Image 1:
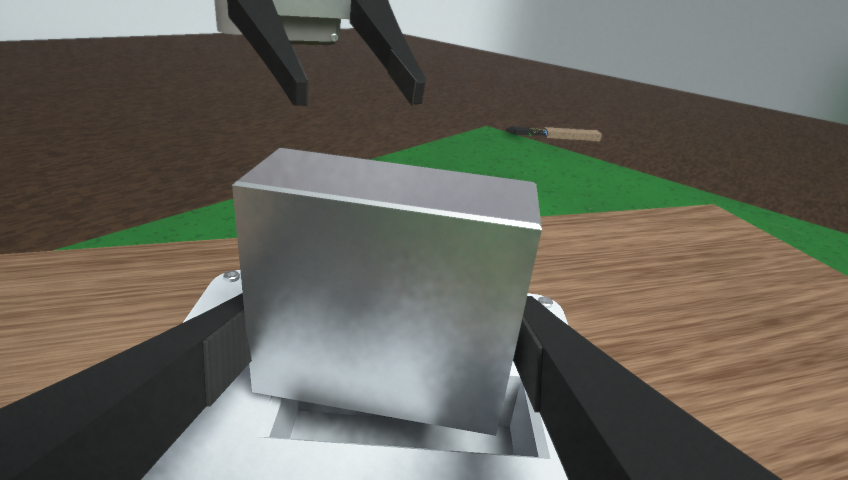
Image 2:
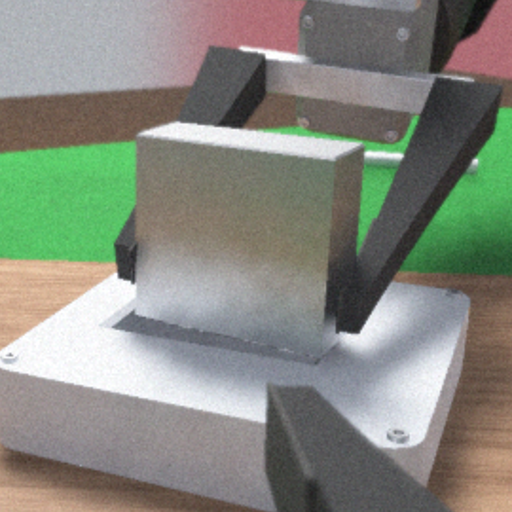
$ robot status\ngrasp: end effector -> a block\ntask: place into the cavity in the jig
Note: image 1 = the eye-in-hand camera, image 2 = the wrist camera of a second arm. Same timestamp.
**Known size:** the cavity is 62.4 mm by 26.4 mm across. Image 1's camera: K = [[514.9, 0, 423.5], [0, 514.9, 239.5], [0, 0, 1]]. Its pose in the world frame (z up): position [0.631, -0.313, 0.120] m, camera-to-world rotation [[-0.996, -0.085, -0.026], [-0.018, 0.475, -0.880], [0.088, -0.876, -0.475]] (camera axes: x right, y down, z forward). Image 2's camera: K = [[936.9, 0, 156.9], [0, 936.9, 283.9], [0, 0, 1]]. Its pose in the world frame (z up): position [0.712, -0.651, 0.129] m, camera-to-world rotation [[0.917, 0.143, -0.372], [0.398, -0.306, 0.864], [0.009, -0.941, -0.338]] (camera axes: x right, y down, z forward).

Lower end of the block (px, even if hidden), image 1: (381, 382)
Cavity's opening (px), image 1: (408, 398)
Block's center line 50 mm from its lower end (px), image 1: (393, 201)
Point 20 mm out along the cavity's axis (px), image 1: (414, 335)
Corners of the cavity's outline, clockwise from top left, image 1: (296, 353), (523, 371), (540, 451), (268, 430)
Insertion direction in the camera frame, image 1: [-0.09, 0.88, 0.47]
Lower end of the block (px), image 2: (240, 324)
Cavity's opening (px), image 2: (220, 326)
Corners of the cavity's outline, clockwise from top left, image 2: (105, 325), (142, 296), (334, 327), (311, 361)
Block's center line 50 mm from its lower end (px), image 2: (247, 154)
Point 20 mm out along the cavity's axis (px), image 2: (222, 262)
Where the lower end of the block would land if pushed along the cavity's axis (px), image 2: (240, 332)
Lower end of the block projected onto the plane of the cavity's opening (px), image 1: (381, 389)

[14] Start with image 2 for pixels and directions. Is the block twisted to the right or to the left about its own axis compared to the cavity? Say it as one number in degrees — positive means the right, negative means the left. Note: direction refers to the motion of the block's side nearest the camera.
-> -7

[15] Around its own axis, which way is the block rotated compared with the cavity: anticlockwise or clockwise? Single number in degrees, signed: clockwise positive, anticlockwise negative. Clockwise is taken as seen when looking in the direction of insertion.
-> 7

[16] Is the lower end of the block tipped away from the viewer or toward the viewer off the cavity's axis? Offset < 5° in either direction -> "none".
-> none

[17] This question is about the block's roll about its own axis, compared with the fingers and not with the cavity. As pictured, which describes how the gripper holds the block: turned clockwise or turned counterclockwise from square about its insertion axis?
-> It's held turned clockwise from square.

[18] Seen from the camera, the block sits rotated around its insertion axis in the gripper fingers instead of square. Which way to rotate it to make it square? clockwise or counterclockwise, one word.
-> counterclockwise

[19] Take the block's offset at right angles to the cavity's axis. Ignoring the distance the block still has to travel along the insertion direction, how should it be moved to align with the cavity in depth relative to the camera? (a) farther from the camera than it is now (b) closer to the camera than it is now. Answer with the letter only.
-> a

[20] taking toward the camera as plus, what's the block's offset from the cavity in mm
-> +4.2 mm
